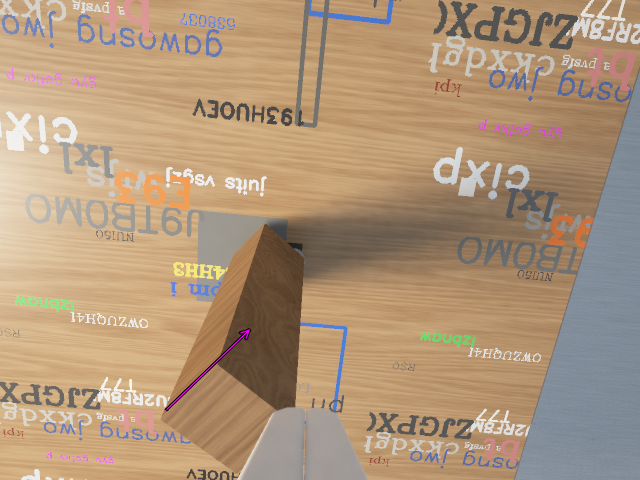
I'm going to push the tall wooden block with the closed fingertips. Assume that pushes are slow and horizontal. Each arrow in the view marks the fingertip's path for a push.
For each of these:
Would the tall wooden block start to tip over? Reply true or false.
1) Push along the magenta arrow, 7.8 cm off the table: true
